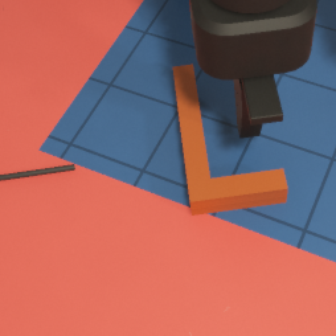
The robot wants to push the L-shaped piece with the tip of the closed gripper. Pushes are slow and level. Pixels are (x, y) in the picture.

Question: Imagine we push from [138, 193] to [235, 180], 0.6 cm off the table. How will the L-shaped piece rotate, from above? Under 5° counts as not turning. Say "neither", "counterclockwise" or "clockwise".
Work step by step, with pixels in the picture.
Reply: In the picture, it goes mostly right.
The center of mass is at [208, 151].
The push's line passes below the center of mass.
Pushing right, below the center of mass, turns it counterclockwise.
Answer: counterclockwise
